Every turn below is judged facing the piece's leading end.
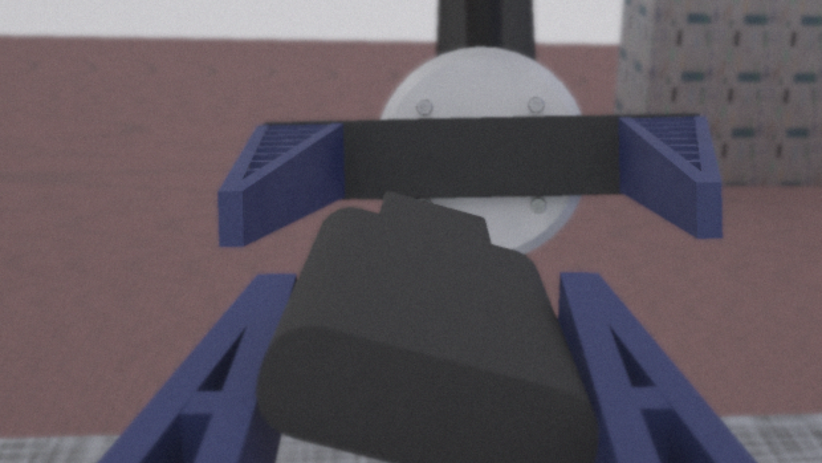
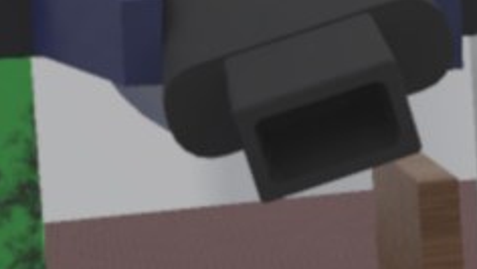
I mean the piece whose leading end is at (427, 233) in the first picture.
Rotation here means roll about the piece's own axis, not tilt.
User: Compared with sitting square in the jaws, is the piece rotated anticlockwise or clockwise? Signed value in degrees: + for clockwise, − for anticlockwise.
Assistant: -15.8
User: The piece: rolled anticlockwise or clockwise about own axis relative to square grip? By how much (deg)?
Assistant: Anticlockwise, 15.8°
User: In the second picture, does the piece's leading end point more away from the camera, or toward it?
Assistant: Toward
